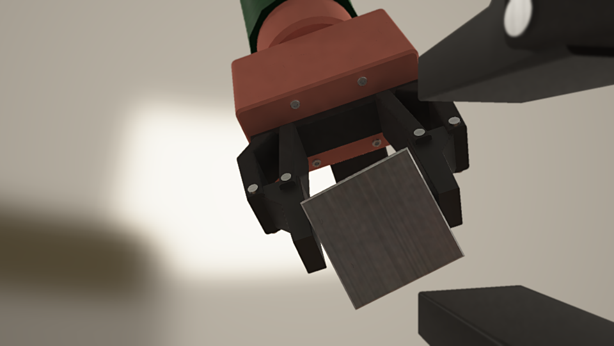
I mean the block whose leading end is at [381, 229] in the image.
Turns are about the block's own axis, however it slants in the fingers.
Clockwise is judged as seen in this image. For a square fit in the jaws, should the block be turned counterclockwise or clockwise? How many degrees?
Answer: 9 degrees clockwise

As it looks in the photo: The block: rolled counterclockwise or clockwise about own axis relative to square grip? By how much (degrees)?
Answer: 9 degrees counterclockwise
